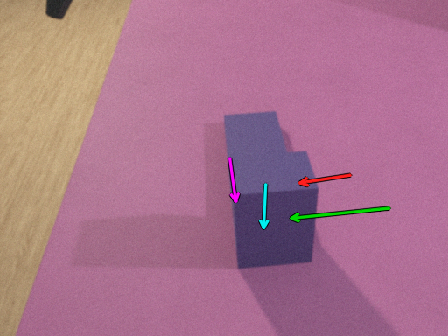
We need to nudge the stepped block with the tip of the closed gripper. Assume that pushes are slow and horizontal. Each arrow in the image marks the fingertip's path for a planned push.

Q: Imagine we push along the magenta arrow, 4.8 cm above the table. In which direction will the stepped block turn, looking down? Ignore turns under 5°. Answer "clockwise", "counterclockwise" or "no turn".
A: counterclockwise
